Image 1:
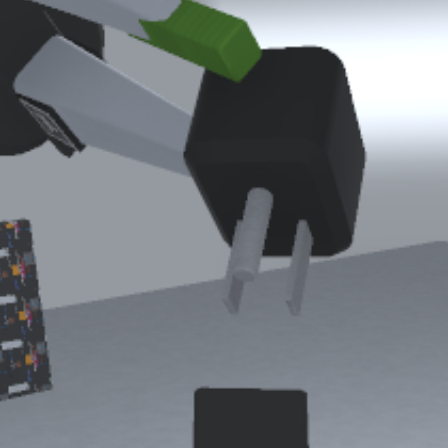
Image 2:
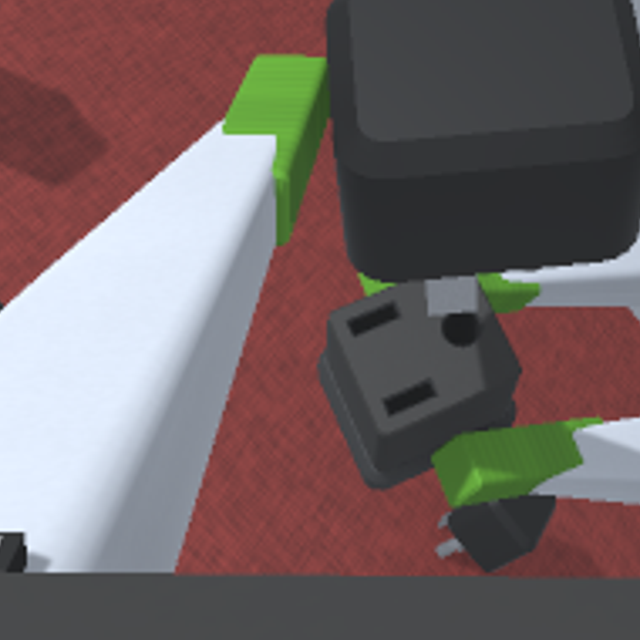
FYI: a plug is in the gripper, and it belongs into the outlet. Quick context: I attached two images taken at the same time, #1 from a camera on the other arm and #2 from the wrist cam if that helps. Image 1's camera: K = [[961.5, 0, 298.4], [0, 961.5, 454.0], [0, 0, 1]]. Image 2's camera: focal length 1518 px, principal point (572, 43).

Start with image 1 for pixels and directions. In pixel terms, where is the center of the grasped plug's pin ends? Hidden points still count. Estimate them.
(252, 293)
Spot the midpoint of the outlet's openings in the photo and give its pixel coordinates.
(247, 412)
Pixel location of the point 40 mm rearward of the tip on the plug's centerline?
(286, 125)
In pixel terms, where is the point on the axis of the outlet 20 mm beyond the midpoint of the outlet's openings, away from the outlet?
(246, 318)
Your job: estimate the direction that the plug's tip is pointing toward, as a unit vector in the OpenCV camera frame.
[-0.16, 0.92, -0.37]
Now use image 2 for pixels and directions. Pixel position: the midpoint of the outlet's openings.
(424, 343)
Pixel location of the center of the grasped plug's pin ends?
(485, 264)
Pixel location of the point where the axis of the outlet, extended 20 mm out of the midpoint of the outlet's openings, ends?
(433, 294)
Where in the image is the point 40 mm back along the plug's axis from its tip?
(488, 80)
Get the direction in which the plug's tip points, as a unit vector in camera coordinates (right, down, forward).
[-0.05, 0.63, 0.77]
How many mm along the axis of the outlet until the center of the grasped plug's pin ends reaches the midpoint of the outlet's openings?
21 mm
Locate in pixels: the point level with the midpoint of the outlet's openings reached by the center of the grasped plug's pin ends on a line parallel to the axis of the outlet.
(472, 317)
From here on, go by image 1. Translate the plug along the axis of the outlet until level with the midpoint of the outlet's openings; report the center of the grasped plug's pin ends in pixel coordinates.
(254, 395)
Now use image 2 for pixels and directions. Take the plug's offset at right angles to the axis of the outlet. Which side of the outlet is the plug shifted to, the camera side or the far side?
The far side, 5 mm.
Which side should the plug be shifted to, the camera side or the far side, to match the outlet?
The camera side, 5 mm.
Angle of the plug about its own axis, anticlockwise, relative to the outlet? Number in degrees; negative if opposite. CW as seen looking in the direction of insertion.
-20
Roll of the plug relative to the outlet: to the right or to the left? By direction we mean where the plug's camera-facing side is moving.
Left
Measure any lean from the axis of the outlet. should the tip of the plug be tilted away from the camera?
yes
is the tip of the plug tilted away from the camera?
no
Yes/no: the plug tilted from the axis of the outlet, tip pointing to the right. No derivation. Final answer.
Yes
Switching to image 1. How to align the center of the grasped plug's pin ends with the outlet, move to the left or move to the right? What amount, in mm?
Left, 1 mm
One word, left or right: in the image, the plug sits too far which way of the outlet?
right
